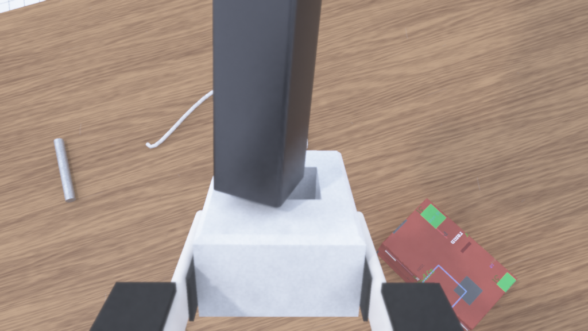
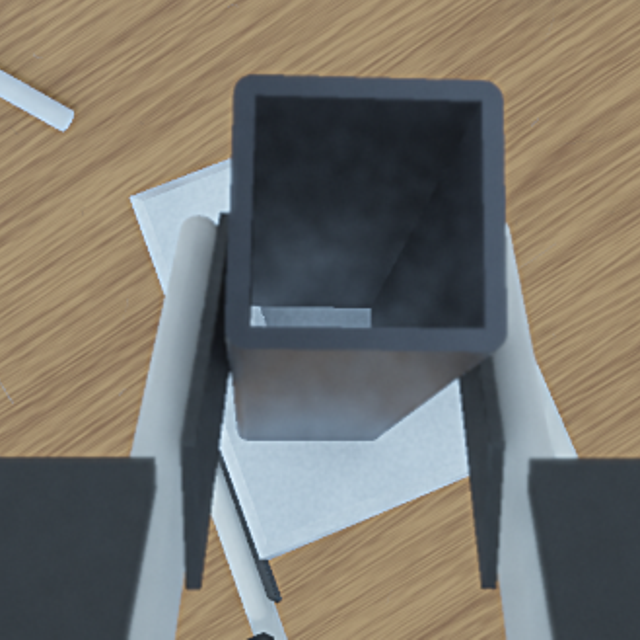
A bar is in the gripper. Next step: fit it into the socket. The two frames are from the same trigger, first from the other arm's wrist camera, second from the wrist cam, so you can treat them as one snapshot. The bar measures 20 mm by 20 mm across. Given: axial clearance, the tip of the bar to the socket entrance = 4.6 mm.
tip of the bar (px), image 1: (260, 181)
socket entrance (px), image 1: (284, 181)
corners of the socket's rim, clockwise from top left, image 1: (251, 166), (316, 167), (321, 199), (247, 199)
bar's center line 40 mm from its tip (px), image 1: (267, 39)
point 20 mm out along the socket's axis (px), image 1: (285, 120)
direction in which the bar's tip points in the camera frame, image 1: [-0.08, 0.88, 0.47]
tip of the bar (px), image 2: (310, 367)
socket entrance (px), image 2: (334, 296)
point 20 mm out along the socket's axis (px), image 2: (332, 271)
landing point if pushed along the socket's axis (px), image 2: (311, 371)
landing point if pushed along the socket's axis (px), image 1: (260, 196)

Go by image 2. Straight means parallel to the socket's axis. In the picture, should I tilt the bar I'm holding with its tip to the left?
No

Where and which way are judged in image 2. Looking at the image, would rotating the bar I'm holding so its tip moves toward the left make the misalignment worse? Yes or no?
Yes

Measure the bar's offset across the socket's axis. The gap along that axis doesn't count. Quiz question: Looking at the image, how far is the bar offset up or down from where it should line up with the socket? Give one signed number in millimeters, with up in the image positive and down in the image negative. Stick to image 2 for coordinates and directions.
-11 mm

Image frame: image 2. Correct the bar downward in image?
No

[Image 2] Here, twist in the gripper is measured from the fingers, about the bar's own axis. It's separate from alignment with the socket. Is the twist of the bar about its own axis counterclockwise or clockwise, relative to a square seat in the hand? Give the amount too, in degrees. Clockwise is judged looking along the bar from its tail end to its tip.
0°

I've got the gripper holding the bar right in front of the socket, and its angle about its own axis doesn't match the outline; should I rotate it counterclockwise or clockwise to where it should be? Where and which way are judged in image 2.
Rotate it 22° counterclockwise.

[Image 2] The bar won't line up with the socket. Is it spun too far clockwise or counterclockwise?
It's spun 22° too far clockwise.

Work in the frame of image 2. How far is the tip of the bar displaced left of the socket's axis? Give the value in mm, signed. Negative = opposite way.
3

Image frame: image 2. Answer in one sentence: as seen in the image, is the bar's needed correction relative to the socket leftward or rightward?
Its needed correction is rightward.

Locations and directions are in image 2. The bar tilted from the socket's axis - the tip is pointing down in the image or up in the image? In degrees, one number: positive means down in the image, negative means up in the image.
-1

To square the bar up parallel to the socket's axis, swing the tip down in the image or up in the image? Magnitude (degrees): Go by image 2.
down, 1°

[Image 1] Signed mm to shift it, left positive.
-7 mm

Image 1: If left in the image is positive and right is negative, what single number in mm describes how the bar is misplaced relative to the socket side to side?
+7 mm
